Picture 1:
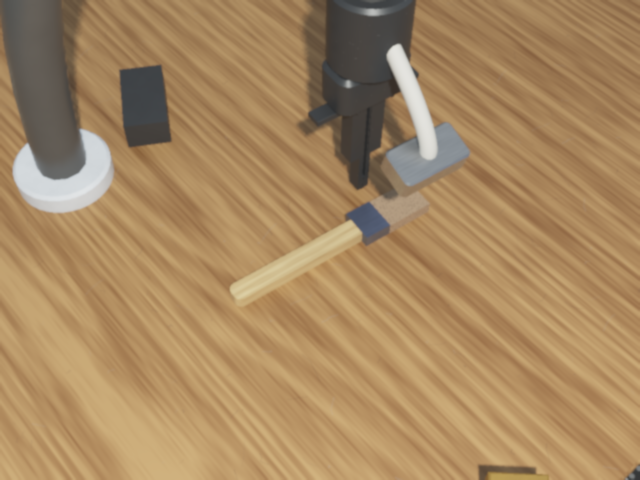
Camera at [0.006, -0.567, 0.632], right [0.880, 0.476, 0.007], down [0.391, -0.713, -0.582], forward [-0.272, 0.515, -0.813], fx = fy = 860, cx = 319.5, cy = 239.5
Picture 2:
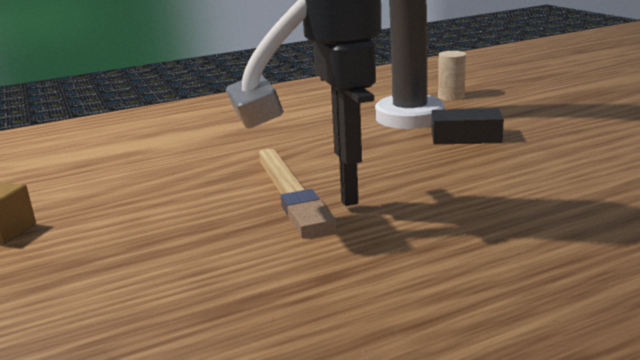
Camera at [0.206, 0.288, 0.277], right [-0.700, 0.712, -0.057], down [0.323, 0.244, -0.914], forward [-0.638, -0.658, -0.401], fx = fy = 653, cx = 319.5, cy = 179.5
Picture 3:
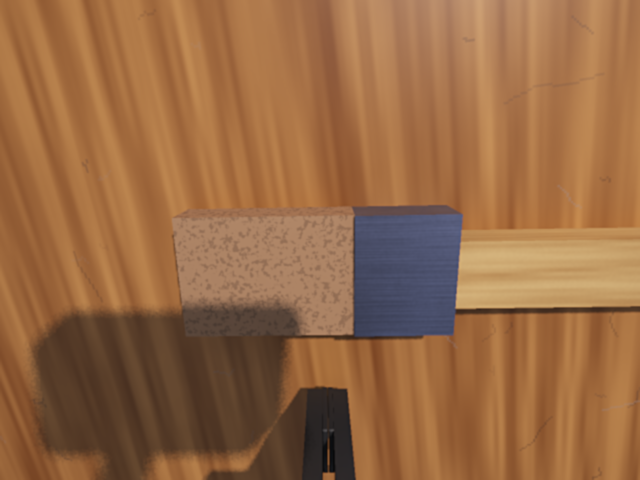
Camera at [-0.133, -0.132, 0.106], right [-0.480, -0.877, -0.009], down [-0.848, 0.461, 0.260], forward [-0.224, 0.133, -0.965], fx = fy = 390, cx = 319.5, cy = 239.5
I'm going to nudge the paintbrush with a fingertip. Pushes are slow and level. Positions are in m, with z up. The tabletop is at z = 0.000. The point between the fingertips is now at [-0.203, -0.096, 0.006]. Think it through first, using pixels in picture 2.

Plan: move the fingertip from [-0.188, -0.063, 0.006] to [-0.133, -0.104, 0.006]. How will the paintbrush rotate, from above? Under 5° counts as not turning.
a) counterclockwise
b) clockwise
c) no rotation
Center of mass: [292, 191]
Path: [366, 218] to [291, 227]
Looking along the push, its line passes 0.076 m left of the center of mass.
Pushing on the left turns it clockwise.
Answer: b
